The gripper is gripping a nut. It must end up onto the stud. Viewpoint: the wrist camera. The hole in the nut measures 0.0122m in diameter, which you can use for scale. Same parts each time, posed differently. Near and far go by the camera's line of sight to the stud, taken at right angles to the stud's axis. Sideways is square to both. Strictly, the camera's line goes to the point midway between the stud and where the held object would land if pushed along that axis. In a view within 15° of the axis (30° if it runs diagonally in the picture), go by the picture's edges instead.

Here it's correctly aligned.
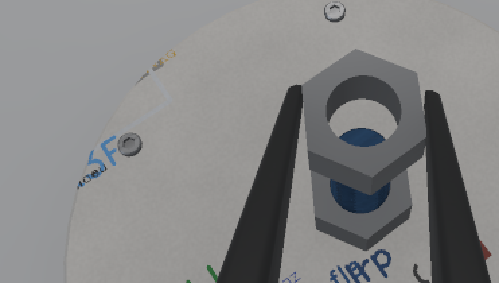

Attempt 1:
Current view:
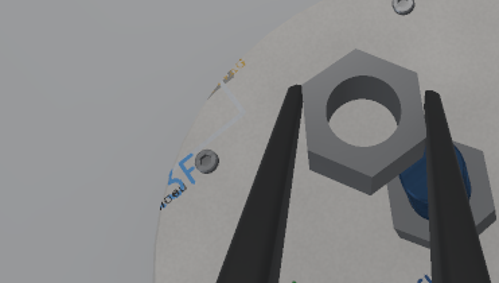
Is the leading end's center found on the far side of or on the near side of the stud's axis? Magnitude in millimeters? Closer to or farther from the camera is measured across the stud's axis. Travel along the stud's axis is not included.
Far side, 9 mm

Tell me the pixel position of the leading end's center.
[362, 132]

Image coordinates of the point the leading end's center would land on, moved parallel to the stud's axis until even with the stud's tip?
[367, 142]

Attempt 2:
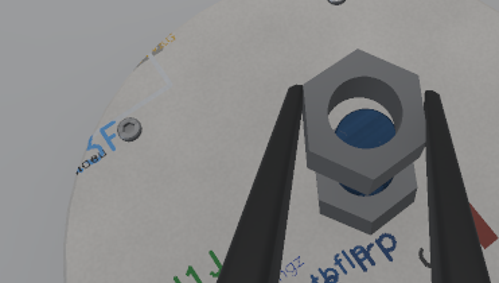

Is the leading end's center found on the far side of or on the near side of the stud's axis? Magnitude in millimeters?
Near side, 2 mm

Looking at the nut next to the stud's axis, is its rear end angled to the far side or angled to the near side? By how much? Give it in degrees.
Near side, 2 deg

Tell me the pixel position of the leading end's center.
[360, 131]

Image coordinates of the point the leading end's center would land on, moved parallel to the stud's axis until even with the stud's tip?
[359, 147]

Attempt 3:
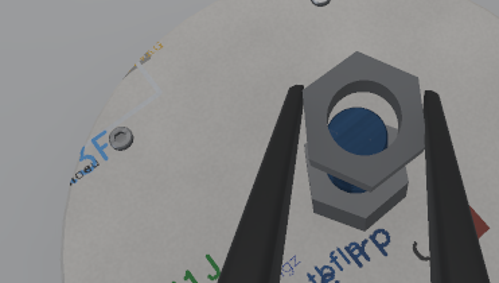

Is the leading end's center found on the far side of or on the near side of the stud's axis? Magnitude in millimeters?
Near side, 2 mm

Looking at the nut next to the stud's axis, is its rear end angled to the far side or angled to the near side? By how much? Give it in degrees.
Near side, 12 deg

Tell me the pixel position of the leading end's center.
[363, 127]

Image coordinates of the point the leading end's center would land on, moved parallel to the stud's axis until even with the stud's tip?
[362, 146]

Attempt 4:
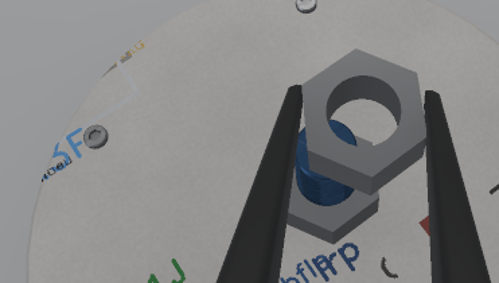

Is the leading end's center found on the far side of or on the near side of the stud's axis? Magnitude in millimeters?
Near side, 1 mm

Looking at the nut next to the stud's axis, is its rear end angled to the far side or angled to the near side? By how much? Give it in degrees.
0 deg

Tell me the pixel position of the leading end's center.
[362, 132]

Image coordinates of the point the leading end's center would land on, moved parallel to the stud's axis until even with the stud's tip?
[361, 151]

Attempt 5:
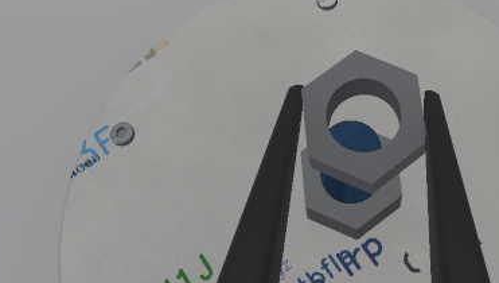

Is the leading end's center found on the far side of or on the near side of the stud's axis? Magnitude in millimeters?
0 mm

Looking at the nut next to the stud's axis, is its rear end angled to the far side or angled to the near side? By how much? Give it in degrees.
Near side, 5 deg

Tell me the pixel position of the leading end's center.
[364, 129]

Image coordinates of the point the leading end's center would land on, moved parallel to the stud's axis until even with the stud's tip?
[363, 150]
